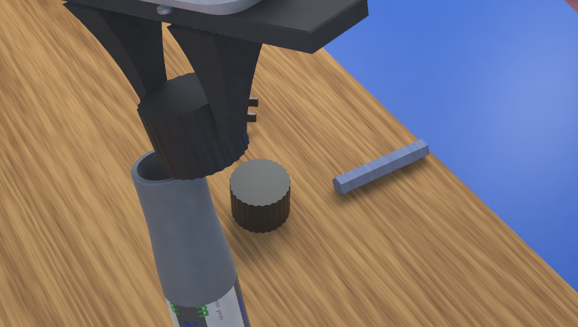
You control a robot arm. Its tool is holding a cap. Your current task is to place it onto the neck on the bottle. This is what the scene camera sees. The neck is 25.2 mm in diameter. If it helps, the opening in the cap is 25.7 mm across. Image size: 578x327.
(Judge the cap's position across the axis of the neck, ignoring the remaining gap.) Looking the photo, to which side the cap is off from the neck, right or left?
Right

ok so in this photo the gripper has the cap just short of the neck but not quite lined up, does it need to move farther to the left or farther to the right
farther to the left

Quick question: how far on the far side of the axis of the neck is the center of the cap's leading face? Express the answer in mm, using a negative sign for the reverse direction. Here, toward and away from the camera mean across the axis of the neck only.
-8

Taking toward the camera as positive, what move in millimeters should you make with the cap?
-8 mm

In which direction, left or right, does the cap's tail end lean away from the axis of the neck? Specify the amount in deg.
7° left

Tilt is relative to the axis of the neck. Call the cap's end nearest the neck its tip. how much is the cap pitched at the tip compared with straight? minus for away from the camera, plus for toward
+3°
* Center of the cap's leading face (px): (206, 153)
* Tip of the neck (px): (165, 163)
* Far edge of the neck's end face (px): (161, 146)
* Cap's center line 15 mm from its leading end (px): (191, 116)
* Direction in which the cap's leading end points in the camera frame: [0.27, 0.82, 0.51]
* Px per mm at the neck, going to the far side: 1.5
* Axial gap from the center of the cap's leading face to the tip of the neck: 5 mm
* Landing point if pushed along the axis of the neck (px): (208, 164)
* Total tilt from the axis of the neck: 7°
